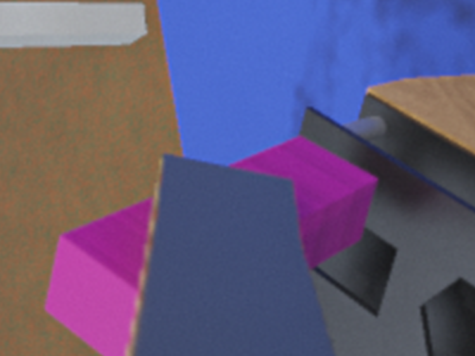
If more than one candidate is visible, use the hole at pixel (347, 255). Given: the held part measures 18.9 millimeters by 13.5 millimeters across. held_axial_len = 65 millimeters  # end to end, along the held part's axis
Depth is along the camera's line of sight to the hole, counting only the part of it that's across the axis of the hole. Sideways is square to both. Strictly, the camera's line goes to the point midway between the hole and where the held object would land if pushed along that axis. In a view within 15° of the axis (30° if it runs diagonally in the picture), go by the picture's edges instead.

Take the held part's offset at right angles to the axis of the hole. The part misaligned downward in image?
No

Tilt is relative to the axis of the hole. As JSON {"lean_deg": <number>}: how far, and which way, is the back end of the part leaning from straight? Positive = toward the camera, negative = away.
{"lean_deg": 4}

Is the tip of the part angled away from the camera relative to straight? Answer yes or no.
yes

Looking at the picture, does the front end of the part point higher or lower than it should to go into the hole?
higher

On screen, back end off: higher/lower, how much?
Lower, 5°

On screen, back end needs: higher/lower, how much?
Higher, 5°

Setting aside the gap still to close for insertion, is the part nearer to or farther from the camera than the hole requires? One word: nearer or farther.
nearer

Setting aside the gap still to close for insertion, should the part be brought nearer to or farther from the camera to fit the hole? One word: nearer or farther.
farther
